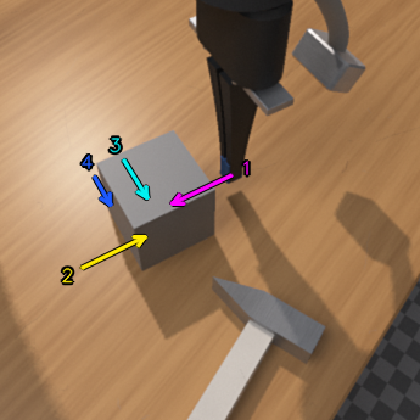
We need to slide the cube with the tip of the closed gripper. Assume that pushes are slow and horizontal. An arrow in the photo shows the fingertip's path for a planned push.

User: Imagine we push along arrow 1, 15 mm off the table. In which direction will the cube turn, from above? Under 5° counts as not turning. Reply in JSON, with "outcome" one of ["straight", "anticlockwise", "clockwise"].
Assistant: {"outcome": "straight"}
